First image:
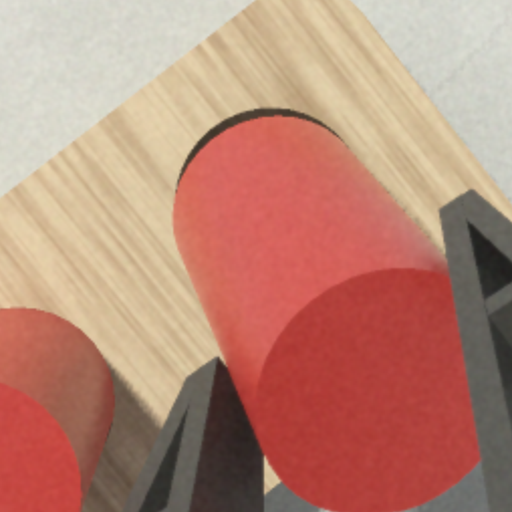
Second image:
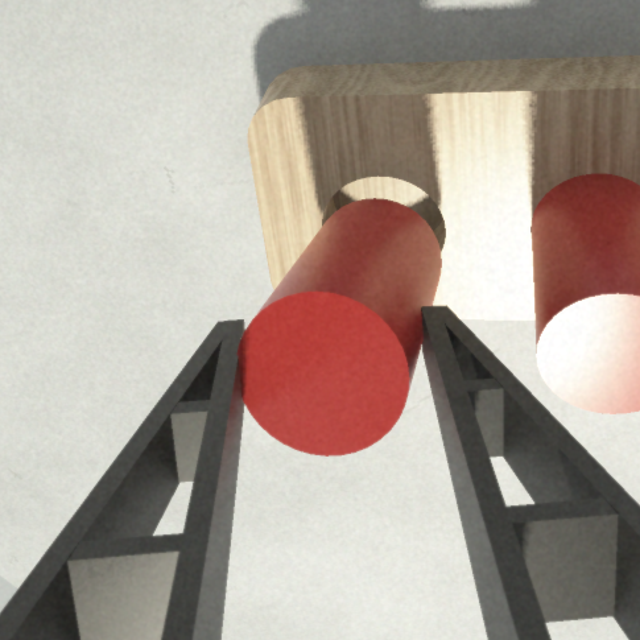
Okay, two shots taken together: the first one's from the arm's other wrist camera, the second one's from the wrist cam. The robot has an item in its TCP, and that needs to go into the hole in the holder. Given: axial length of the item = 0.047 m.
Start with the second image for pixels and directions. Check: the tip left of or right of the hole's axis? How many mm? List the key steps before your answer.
Tip at [377, 261], hole at [383, 230]
Gap along the axis ≈ 9.6 mm
Pushed straight in, it lands at [383, 231]
Its miss has a component of 0.0 px left
Scale that way ≈ 5.46 px/mm
Offset = 0.0 / 5.46 = 0.0 mm
So: 0.0 mm
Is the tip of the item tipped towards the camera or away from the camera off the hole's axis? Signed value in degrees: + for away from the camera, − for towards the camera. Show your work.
Tip at [377, 261]
30 mm back along its center line: [345, 326]
If it were straight, that would be at [353, 377]
The difference has a component of 43.0 px towards the camera
At about 5.26 px/mm, that's 43.0 / 5.26 = 8.2 mm
Its rear end leans asin(8.2 / 30) = 16° that way, so its tip points away from the camera
So: 16
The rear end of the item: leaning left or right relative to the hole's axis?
left
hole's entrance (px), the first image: [270, 202]
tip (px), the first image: [272, 212]
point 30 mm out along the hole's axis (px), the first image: [275, 237]
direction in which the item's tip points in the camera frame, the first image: [-0.30, -0.23, 0.93]
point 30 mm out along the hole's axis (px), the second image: [362, 335]
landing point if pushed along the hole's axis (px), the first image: [270, 202]
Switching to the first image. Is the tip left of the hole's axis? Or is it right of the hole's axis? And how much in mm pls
0.0 mm
